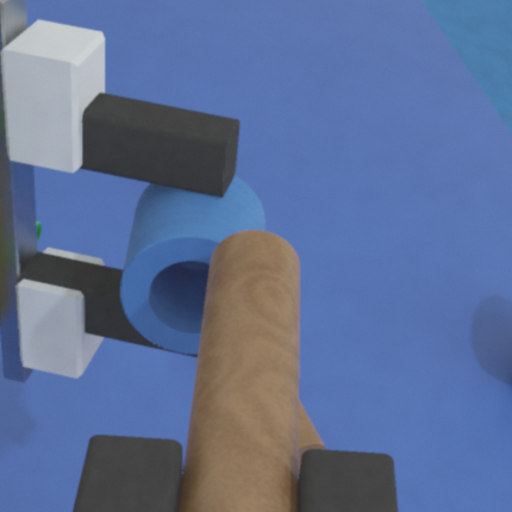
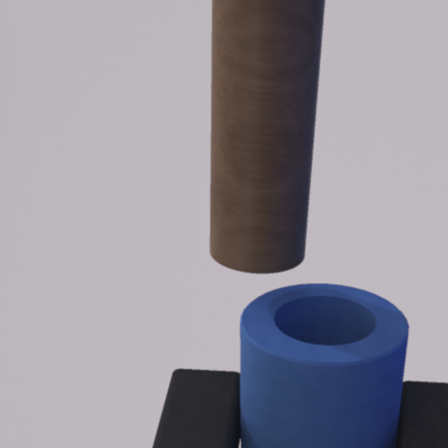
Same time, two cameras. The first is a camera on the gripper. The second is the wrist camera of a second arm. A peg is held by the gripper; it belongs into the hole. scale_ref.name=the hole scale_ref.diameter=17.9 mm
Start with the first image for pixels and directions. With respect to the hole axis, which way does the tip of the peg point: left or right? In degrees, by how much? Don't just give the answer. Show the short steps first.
Tip at (255, 268)
50 mm back along its center line: (241, 458)
If it were straight, that would be at (252, 451)
The difference has a component of 9.8 px left
At about 6.63 px/mm, that's 9.8 / 6.63 = 1.5 mm
Its tail end leans asin(1.5 / 50) = 2° that way, so its tip points right
Answer: right, 2 degrees
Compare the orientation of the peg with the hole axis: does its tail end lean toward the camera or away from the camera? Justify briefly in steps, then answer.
If it were straight, the peg would be seen about 33° from end-on
It's seen about 35° from end-on
Its tail end leans 35 - 33 = 2° away from the camera, so its tip points toward the camera
Answer: away
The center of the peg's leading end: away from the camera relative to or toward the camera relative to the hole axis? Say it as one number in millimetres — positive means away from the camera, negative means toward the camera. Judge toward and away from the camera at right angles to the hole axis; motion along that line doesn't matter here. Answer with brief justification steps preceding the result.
The first image: tip at (255, 268), hole at (193, 298)
The second image: tip at (257, 252), hole at (325, 319)
Let g be the gap along the axis, d the offset away from the first image's camera, and s the offset to the right in the first image
s ≈ 11.7 mm
In the first image it looks -6.9 mm out along the axis: 0.58 g + 0.82 d - 0.04 s = -6.9
In the second image it looks 11.5 mm out along the axis: 0.88 g + 0.01 d + 0.48 s = 11.5
Solving: g = 6.8 mm, d = -12.7 mm
Answer: -12.7
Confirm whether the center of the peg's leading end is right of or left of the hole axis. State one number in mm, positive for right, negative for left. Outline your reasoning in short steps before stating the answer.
Tip at (255, 268), hole at (193, 298)
Gap along the axis ≈ 6.9 mm
Pushed straight in, it lands at (255, 248)
Its miss has a component of 59.3 px right
Scale that way ≈ 5.05 px/mm
Offset = 59.3 / 5.05 = 11.7 mm
Answer: 11.7
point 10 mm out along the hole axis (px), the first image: (190, 327)
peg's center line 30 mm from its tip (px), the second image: (265, 85)
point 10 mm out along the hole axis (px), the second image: (328, 267)
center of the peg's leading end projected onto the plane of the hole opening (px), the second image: (257, 286)
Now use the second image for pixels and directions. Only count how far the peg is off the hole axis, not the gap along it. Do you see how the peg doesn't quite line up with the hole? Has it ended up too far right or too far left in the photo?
It's ended up too far left.
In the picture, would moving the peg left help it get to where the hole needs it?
No
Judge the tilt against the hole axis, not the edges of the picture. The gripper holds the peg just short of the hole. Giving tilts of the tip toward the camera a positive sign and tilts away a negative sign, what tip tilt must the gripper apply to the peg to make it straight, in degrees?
+2°
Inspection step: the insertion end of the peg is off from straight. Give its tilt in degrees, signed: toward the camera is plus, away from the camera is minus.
-2°
